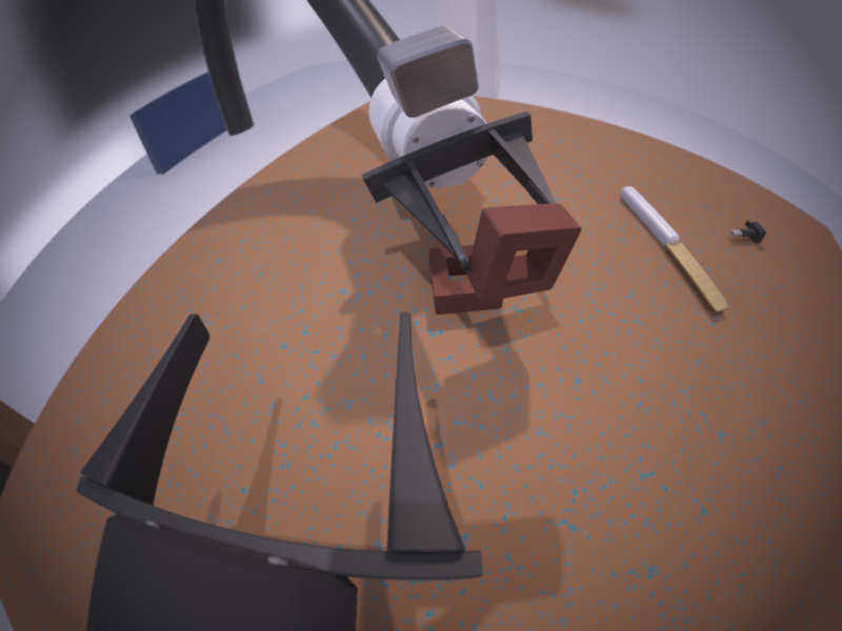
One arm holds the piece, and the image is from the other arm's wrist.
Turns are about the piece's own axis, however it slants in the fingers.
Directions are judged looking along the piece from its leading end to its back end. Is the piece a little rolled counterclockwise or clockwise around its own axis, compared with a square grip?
Clockwise

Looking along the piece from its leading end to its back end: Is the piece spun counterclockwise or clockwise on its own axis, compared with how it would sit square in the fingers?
Clockwise

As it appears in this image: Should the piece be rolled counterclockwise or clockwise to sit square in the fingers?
Counterclockwise
